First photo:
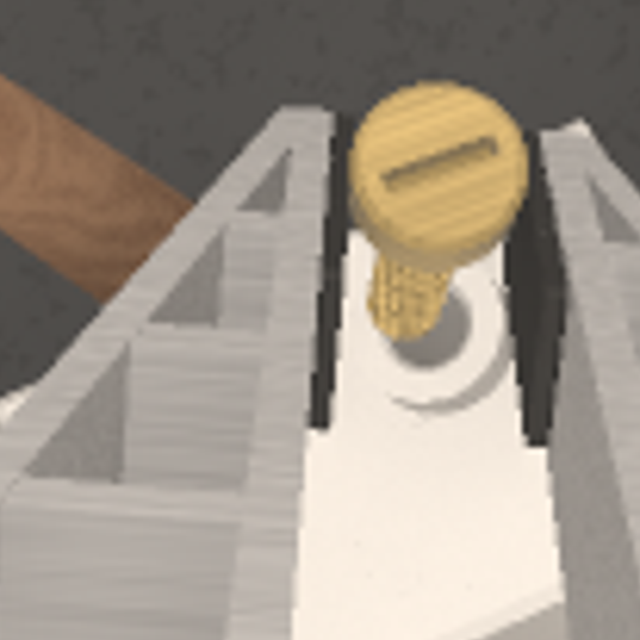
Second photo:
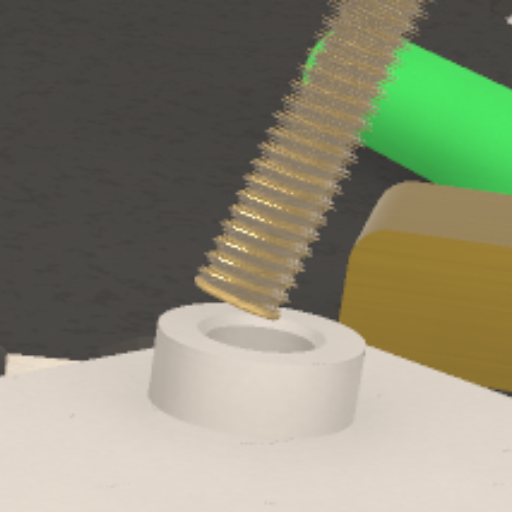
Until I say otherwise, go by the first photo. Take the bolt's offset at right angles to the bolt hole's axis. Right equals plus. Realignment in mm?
2 mm

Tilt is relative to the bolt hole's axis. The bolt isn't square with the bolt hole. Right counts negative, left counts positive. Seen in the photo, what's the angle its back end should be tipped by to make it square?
20°

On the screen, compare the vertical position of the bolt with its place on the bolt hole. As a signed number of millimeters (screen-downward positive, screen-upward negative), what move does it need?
+2 mm

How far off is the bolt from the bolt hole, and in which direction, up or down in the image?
2 mm up
